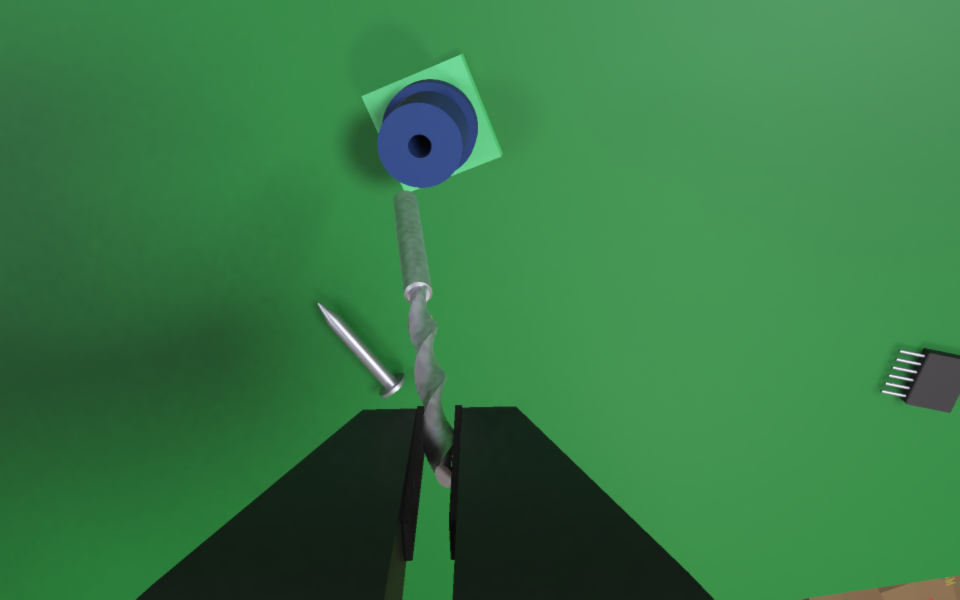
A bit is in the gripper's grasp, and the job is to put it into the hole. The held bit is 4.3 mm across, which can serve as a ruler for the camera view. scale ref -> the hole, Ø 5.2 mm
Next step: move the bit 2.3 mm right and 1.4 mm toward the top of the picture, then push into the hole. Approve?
Not yet. That move goes the wrong way. Tilt the bit's tail end 12 degrees left and 14 degrees toward the top of the picture, pivoting on its leading end. Move the bit 2.3 mm left and 1.4 mm toward the top of the picture. Then push it straight in.
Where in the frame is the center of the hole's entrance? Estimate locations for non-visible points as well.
(419, 146)
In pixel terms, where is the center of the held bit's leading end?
(404, 199)
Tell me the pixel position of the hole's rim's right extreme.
(431, 146)
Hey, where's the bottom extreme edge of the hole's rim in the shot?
(420, 158)
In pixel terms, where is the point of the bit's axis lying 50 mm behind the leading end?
(432, 394)
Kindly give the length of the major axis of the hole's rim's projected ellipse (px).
24 px
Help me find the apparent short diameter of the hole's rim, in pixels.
23 px
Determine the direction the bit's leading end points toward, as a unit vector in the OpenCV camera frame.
[-0.15, -0.60, 0.79]
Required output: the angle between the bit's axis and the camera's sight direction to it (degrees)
30 degrees
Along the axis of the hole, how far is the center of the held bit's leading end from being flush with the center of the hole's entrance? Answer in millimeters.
Hard to tell from nearly end-on: roughly 28 to 47 mm. A side view would help.
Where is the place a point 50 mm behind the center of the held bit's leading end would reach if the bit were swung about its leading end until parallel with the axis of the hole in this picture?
(341, 315)
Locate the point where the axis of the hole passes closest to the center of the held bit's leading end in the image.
(391, 191)
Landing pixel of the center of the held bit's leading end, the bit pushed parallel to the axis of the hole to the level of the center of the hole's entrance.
(430, 152)
